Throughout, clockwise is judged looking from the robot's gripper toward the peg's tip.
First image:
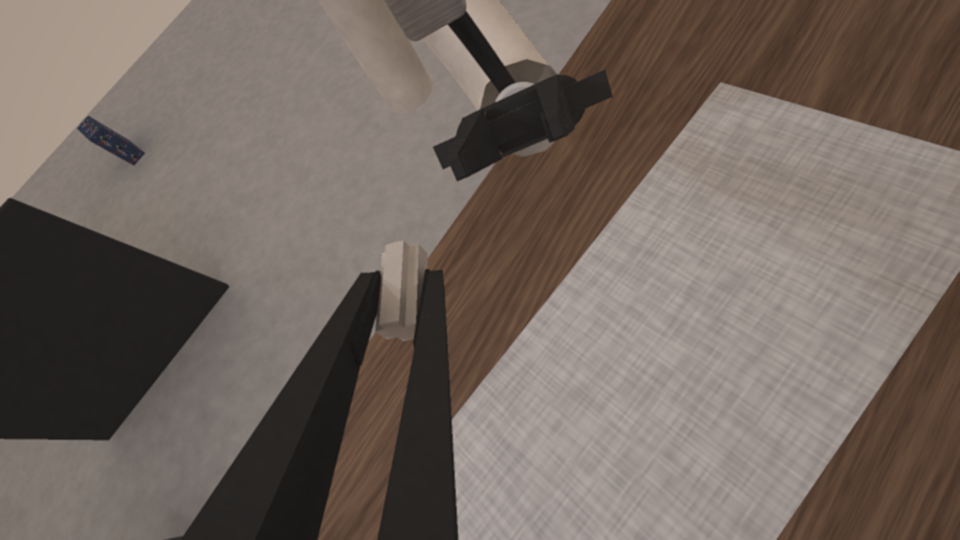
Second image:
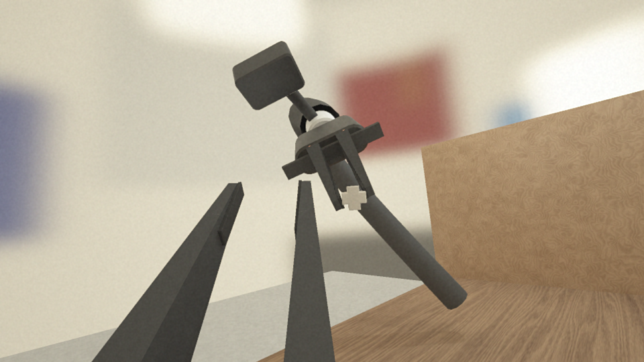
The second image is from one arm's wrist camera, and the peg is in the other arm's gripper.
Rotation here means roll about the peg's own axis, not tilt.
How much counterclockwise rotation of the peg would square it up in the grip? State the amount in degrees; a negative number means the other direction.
-19

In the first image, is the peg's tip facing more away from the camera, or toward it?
away
